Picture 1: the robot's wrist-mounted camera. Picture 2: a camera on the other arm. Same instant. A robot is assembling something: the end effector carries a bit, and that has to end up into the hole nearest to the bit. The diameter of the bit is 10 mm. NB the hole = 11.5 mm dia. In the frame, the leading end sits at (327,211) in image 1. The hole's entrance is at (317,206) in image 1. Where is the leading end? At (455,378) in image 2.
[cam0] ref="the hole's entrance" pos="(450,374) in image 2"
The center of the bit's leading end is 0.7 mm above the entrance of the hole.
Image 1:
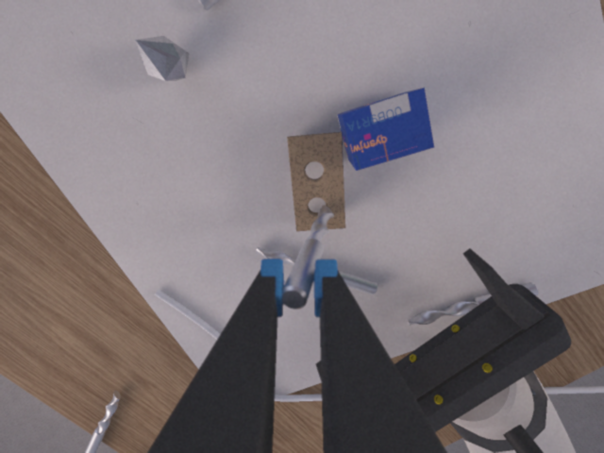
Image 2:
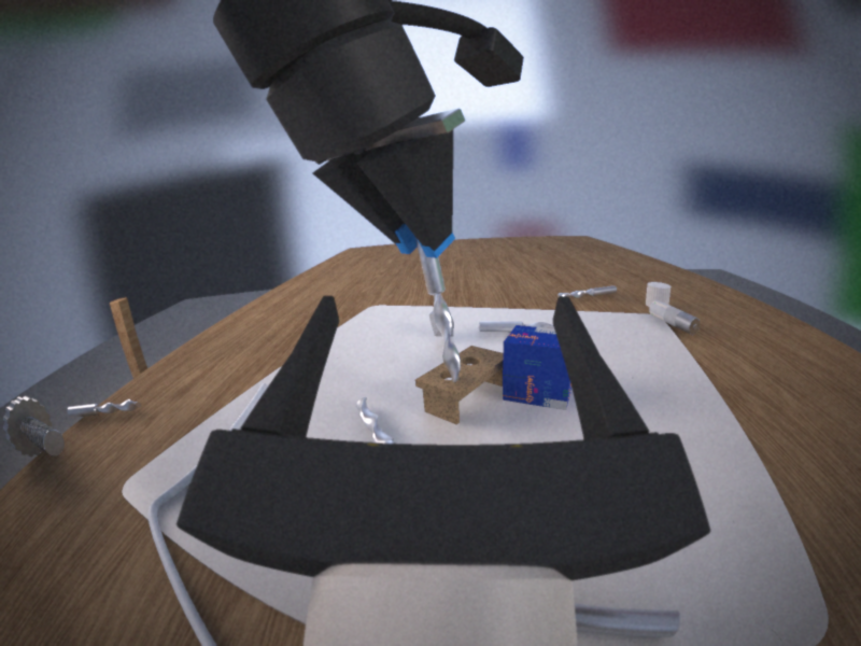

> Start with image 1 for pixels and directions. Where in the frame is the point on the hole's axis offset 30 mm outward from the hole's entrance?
(317,222)

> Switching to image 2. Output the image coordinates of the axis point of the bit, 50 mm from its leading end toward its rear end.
(437,297)

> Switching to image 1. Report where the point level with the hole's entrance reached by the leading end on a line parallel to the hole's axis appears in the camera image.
(327,210)

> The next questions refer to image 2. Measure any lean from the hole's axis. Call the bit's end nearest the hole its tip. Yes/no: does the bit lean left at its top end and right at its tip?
yes

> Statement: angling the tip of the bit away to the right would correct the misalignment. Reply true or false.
false

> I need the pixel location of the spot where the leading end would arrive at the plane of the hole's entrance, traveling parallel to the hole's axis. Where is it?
(455,379)

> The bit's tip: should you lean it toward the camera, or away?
away

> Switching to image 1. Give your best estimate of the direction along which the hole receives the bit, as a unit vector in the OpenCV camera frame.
[0.04, -0.34, 0.94]

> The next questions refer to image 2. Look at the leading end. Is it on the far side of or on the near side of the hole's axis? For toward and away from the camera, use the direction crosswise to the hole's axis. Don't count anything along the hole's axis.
Near side

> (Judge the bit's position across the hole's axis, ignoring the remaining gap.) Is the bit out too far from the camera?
No

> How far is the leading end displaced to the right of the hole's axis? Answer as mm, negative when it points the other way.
2.9

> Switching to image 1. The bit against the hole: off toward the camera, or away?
away

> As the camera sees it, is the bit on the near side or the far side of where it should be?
the far side
